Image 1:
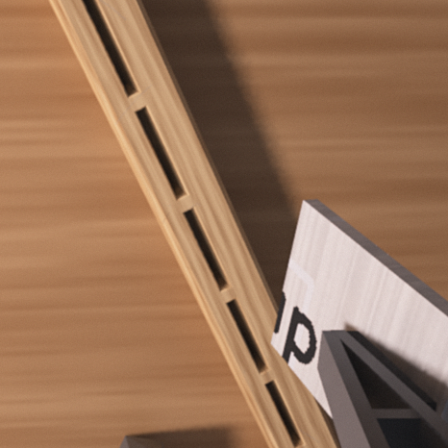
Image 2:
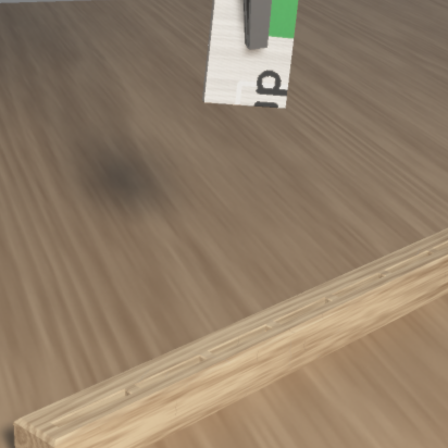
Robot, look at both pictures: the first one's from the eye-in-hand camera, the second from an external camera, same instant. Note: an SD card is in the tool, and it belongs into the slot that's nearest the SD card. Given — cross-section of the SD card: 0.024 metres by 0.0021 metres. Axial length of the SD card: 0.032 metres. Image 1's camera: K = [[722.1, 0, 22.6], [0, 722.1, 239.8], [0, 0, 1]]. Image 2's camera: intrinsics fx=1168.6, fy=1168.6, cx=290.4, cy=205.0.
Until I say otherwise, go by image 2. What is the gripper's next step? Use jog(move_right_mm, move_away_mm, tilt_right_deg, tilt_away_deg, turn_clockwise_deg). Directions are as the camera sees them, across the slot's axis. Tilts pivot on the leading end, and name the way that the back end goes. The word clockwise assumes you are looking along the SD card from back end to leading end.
jog(1.0, -0.2, -5, -9, -28)
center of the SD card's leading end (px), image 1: (292, 274)
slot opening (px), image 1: (162, 154)
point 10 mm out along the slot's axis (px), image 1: (173, 165)
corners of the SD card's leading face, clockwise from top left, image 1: (302, 199), (316, 198), (282, 341), (270, 342)
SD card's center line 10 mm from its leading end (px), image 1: (330, 313)
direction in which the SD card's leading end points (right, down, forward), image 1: [-0.19, -0.47, 0.86]
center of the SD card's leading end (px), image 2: (244, 105)
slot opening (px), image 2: (241, 339)
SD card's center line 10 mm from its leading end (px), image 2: (248, 69)
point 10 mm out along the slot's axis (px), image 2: (242, 309)
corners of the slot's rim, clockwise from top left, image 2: (209, 350), (265, 324), (272, 327), (215, 353)
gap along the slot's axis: 73.1 mm
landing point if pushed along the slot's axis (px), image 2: (238, 338)
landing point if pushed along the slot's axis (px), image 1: (164, 150)
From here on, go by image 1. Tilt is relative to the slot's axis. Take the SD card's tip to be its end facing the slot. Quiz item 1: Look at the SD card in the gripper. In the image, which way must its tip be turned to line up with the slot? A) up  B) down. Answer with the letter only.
B
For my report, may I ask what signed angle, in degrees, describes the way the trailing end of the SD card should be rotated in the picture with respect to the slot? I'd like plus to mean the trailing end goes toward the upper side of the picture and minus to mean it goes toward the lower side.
+7.5°
